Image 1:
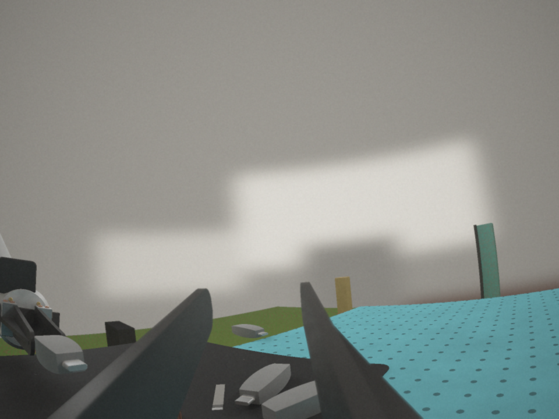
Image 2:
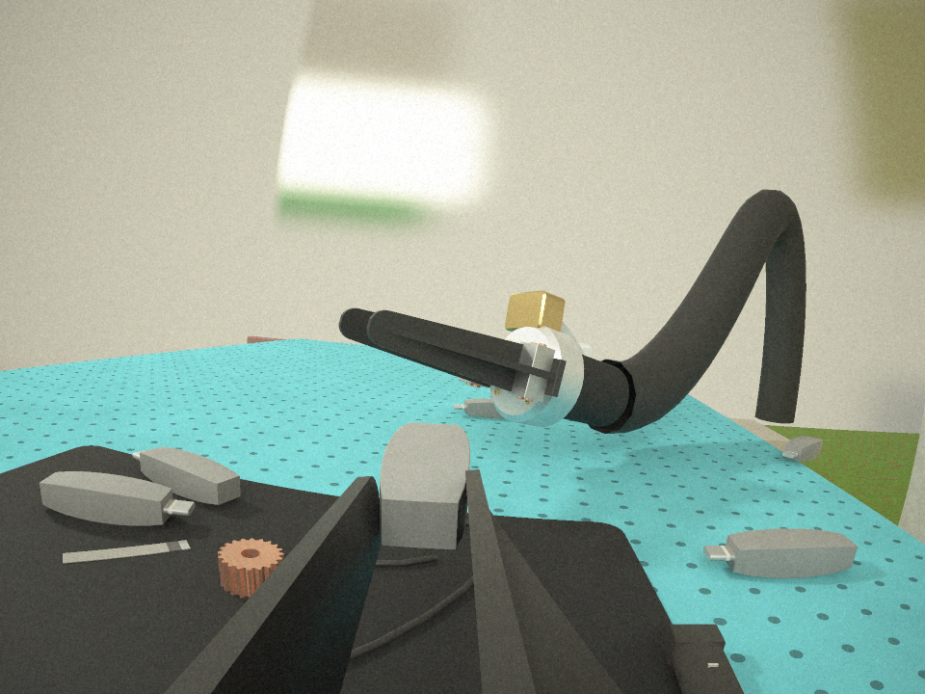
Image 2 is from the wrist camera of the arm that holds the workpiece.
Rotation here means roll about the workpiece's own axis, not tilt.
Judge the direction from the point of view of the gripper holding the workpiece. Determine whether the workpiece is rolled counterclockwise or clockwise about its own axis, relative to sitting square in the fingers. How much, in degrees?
clockwise, 7°

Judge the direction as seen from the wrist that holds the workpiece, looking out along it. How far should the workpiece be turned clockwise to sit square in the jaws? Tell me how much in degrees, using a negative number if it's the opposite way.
-7

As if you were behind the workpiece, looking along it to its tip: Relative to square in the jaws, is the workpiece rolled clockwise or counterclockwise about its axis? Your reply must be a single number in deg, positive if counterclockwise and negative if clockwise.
-7
